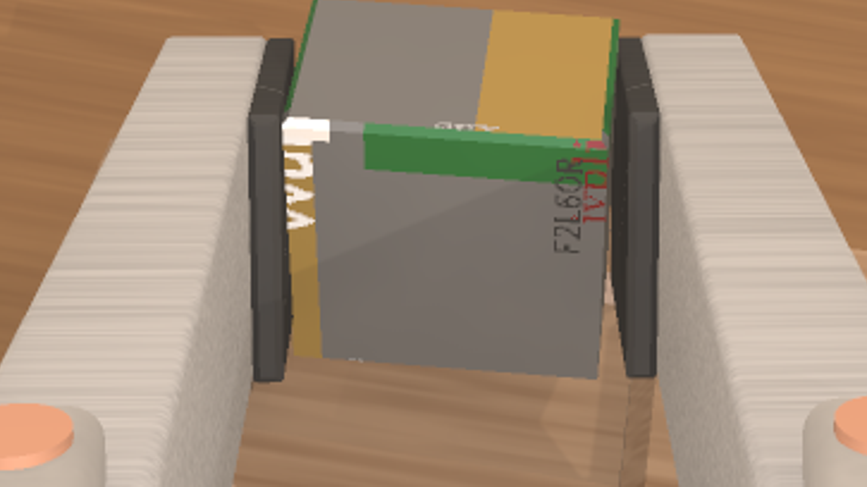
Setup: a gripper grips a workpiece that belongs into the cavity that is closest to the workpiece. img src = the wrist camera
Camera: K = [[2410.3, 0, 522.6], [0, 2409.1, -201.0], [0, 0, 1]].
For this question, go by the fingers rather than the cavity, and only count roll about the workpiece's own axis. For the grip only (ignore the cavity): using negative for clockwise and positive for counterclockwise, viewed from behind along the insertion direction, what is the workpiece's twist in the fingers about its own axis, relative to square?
-6.6°
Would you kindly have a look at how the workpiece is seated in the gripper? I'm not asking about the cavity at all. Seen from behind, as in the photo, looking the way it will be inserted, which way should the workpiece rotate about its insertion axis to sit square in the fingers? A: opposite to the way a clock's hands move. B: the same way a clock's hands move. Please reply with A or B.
A
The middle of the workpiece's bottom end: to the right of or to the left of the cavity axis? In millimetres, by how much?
Right, 0.2 mm
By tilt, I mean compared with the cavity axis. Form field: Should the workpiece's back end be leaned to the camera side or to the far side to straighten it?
The back end should be leaned 6.3° to the far side.
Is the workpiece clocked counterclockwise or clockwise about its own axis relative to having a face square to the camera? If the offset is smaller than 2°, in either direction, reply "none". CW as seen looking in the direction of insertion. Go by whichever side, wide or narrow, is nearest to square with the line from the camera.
Clockwise
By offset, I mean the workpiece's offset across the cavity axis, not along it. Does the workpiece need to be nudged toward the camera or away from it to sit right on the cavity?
Toward it
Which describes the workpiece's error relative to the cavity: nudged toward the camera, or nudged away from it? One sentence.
It's nudged away from the camera.
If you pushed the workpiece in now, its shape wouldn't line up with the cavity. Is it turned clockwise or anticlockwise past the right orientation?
It's turned anticlockwise past it.
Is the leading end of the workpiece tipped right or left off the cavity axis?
Right
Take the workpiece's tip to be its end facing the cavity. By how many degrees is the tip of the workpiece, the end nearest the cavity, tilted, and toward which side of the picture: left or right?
4.4° to the right
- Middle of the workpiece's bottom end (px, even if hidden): [455, 302]
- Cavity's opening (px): [447, 347]
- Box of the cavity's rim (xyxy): [235, 238, 641, 469]
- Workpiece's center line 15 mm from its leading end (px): [455, 129]
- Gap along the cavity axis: 2.1 mm
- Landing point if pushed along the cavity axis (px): [452, 327]
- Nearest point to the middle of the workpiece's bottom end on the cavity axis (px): [450, 322]
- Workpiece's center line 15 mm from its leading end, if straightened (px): [476, 113]
